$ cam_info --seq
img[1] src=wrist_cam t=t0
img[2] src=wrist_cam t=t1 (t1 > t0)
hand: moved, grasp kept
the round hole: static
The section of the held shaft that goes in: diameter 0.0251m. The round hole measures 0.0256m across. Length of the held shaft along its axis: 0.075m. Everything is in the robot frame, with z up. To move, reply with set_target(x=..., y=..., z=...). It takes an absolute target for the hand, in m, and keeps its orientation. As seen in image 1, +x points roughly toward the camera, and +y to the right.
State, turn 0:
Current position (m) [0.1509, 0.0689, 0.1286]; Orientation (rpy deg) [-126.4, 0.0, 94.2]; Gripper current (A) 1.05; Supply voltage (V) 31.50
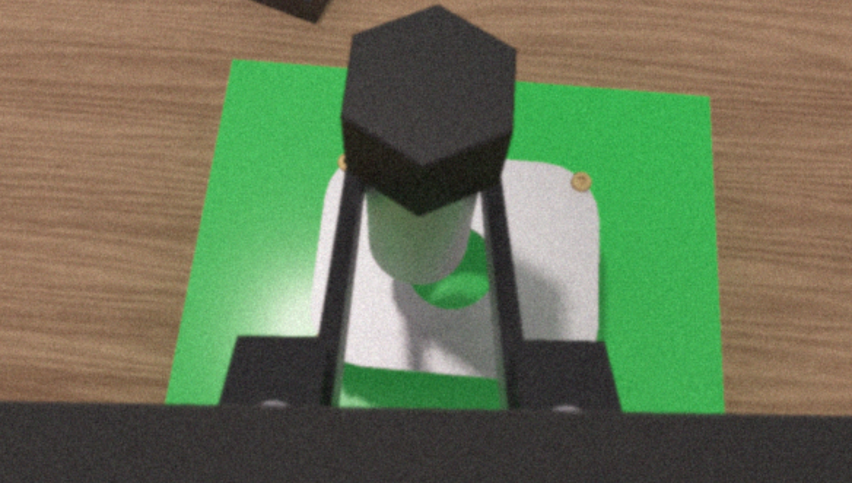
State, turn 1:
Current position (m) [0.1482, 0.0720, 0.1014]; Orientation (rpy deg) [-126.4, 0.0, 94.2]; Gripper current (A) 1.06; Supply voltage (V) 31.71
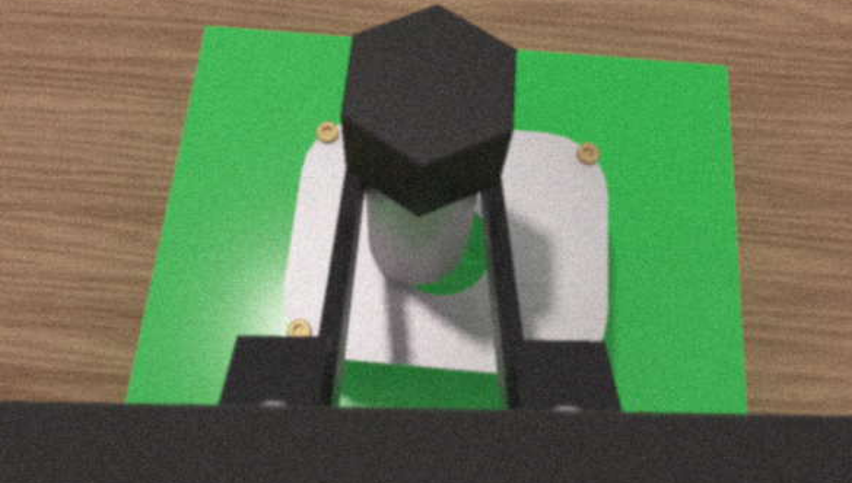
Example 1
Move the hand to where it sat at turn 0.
set_target(x=0.1509, y=0.0689, z=0.1286)

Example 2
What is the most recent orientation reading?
[-126.4, 0.0, 94.2]
